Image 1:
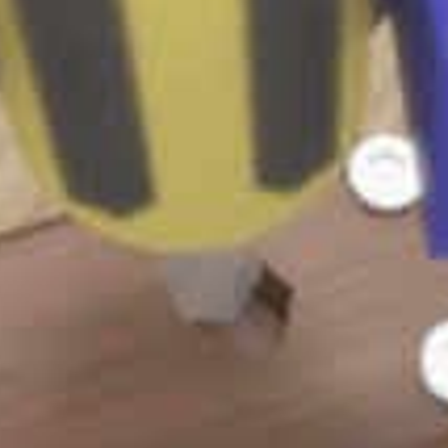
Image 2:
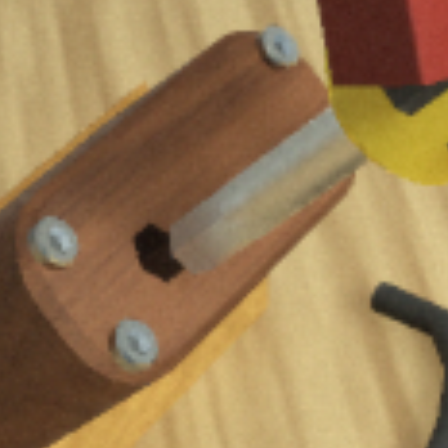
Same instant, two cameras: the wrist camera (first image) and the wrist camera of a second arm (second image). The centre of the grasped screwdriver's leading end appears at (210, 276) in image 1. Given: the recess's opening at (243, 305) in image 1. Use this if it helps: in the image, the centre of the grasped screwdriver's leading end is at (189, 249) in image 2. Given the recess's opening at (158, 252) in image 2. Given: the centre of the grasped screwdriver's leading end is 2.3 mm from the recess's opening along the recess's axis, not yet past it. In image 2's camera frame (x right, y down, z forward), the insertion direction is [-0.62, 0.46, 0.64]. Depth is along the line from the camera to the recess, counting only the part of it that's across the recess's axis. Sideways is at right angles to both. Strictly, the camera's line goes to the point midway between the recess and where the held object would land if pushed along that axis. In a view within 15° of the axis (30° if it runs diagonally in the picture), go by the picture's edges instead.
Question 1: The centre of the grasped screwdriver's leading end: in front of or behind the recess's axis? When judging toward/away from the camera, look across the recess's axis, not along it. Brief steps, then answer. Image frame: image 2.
Image 2: tip at (189, 249), recess at (158, 252)
Image 1: tip at (210, 276), recess at (243, 305)
Let g be the gap along the axis, d the offset away from image 2's camera, and s the offset downward in image 2
s ≈ 1.6 mm
In image 2 it looks 3.1 mm out along the axis: 0.72 g + 0.69 d = 3.1
In image 1 it looks -2.4 mm across the axis (right is positive): -0.98 d - 0.22 s = -2.4
Solving: g = 2.3 mm, d = 2.1 mm
So: Behind
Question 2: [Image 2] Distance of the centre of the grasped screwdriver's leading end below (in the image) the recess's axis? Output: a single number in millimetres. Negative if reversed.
1.6
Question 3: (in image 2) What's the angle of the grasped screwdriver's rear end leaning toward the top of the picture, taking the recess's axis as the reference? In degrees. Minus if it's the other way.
2
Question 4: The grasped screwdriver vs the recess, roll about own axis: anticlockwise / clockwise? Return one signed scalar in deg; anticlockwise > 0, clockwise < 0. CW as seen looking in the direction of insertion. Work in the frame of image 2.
-17
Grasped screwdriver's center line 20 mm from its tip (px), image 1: (197, 172)
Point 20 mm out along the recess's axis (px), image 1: (245, 193)
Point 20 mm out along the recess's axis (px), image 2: (268, 179)
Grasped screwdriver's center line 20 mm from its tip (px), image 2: (301, 168)
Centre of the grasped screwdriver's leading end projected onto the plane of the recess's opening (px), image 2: (177, 257)
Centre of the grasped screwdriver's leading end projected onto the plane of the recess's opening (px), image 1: (210, 288)
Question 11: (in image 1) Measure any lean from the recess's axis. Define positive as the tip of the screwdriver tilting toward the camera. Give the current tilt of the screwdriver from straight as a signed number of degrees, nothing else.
-2
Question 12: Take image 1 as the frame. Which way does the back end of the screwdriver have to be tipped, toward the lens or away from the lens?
Away from the lens
